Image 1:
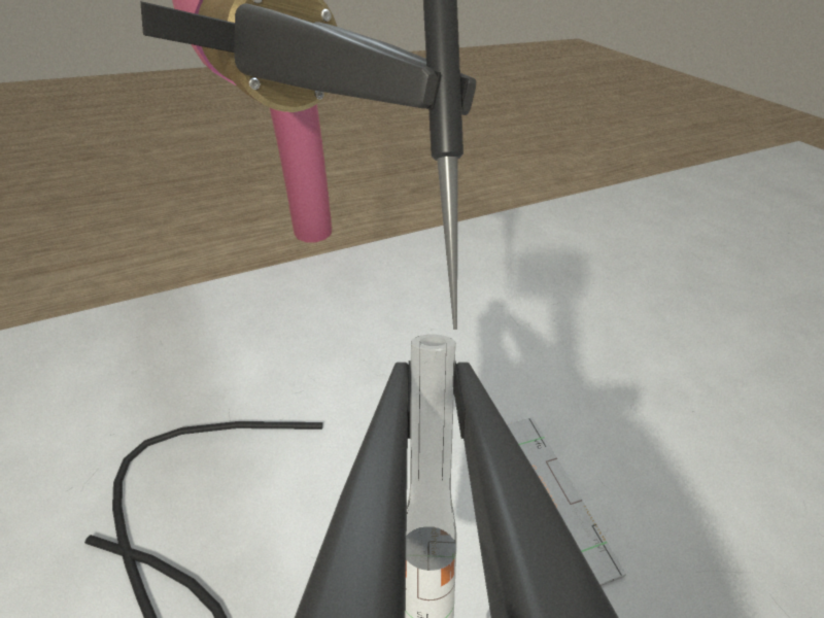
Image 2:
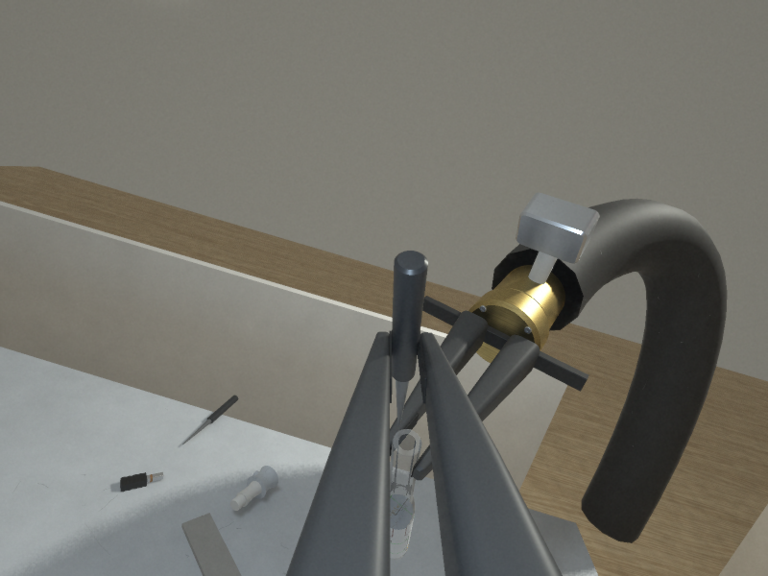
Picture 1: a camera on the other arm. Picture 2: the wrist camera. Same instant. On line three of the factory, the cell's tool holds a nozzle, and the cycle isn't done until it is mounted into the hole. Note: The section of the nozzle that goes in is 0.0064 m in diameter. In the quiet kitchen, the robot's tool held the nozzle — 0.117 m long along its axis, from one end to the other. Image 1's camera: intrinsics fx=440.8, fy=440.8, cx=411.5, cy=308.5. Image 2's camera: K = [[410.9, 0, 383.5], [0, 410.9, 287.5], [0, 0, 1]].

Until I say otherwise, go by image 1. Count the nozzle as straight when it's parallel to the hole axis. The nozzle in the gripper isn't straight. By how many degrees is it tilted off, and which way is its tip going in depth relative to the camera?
8°, tip toward the camera
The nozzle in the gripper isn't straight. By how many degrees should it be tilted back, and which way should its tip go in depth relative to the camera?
8°, tip away from the camera
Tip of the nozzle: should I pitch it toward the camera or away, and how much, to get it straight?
Away, 8°
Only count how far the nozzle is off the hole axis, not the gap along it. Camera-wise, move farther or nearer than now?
Farther
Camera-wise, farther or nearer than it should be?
Nearer
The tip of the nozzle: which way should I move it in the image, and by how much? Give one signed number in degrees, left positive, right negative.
4°
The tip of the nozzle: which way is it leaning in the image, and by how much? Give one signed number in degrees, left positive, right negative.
-4°
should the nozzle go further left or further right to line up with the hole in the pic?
further left
